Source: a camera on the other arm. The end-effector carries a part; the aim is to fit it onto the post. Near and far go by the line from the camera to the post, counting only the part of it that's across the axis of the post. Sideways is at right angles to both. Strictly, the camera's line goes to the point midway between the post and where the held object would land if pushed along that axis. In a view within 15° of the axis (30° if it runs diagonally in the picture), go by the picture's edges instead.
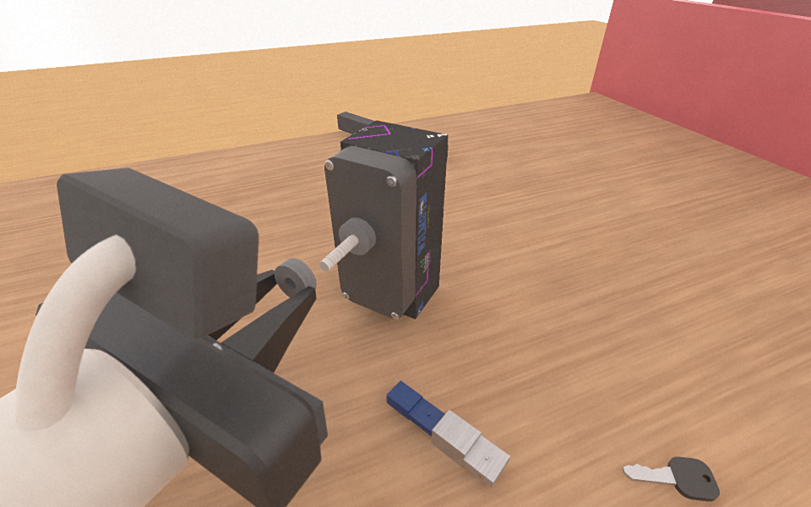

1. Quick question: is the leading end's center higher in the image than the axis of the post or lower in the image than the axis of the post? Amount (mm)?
higher, 4.9 mm

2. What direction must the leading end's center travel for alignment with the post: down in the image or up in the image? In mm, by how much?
down, 4.9 mm

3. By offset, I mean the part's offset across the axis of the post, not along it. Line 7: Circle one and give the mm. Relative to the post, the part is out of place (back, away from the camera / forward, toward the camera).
Back, away from the camera, 3.1 mm

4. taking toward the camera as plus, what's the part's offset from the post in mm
-3.1 mm
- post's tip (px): (324, 266)
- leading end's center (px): (300, 275)
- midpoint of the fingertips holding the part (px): (294, 282)
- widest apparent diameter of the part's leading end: 41 px
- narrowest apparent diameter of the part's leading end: 23 px
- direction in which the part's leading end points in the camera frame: [0.50, -0.49, 0.71]
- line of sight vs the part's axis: 57°
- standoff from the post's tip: 13.1 mm
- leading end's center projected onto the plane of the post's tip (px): (315, 262)
